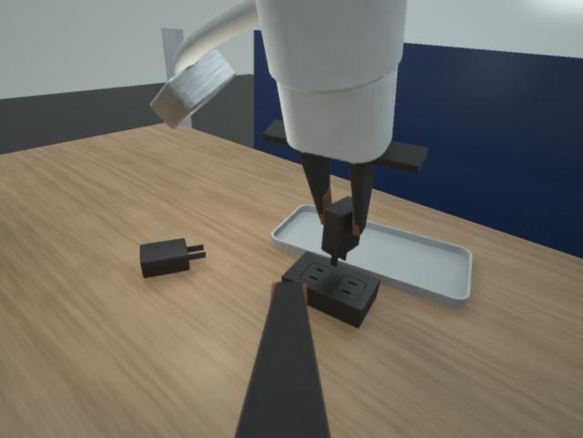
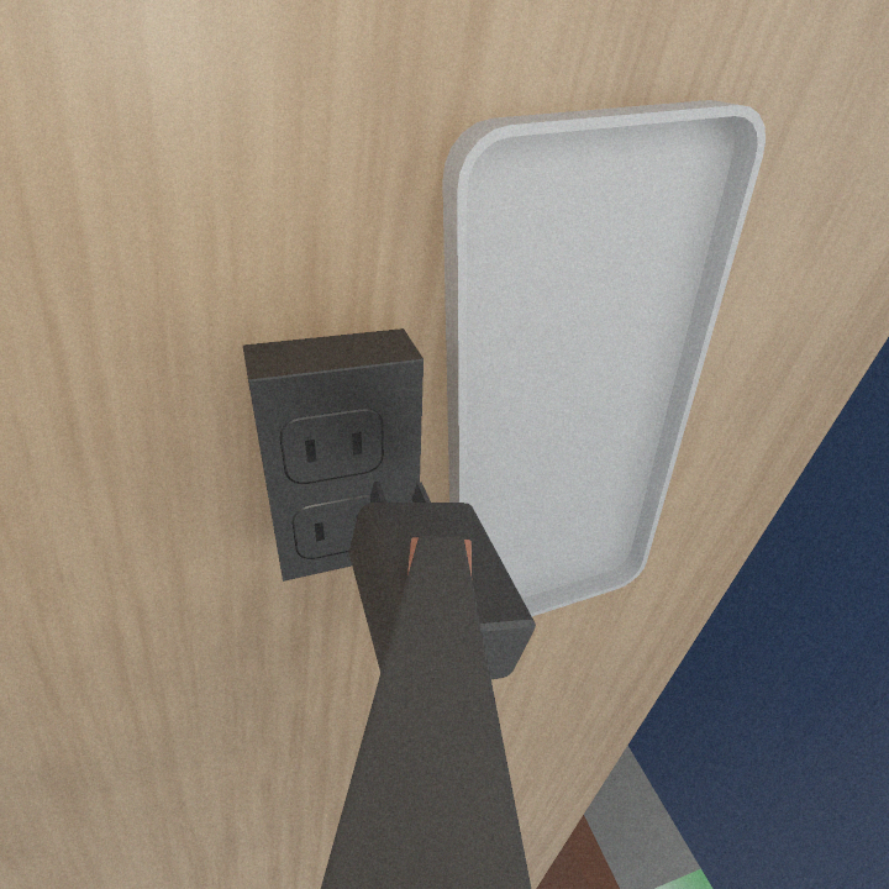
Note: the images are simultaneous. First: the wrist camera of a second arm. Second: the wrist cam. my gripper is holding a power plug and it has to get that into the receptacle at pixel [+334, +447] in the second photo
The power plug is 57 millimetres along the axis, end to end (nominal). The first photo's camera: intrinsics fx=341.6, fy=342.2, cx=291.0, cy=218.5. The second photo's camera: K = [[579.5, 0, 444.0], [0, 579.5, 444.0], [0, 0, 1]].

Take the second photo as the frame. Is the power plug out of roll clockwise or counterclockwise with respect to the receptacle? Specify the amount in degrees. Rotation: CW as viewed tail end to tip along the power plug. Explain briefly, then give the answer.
Across its tip, its midline runs from [371, 489] to [418, 490]
Matched to the receptacle, that would run from [371, 494] to [419, 485]
So it's rolled about 13° clockwise
Final answer: clockwise, 13 degrees

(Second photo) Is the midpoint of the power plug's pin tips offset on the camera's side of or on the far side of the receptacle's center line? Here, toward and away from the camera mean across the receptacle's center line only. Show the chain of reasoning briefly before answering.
The second photo: tip at [395, 489], receptacle at [334, 447]
The first photo: tip at [338, 262], receptacle at [316, 274]
Let g be the gap along the axis, d the offset away from the second photo's camera, and s the offset to the right in the second photo
s ≈ 11.7 mm
In the second photo it looks 16.8 mm out along the axis: 0.6 g + 0.8 d - 0.05 s = 16.8
In the first photo it looks 12.1 mm out along the axis: 0.78 g - 0.1 d + 0.62 s = 12.1
Solving: g = 8.2 mm, d = 15.6 mm
Final answer: far side

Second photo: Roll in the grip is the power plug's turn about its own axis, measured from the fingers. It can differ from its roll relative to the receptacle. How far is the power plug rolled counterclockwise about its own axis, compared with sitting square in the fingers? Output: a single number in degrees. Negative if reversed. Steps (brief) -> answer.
Across its tip, its midline runs from [371, 489] to [418, 490]
Square in the fingers, that would run from [371, 494] to [419, 485]
So it's rolled about 14° clockwise
Final answer: -14

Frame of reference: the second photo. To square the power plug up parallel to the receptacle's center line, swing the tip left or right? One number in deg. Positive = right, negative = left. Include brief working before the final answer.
Tip at [395, 489]
10 mm back along its center line: [404, 513]
If it were straight, that would be at [405, 513]
The difference has a component of 0.6 px left
At about 3.71 px/mm, that's 0.6 / 3.71 = 0.2 mm
Its tail end leans asin(0.2 / 10) = 1° that way, so its tip points right
Final answer: -1
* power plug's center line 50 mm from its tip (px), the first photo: [344, 212]
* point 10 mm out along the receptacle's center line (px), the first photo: [317, 264]
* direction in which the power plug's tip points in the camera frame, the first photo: [-0.03, 0.86, 0.51]
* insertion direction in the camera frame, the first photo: [-0.05, 0.86, 0.50]
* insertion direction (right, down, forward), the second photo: [-0.33, -0.57, 0.75]
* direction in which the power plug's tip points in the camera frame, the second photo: [-0.31, -0.56, 0.76]
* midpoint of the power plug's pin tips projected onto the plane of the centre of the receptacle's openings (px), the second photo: [388, 472]
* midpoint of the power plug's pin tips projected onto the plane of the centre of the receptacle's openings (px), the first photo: [337, 270]
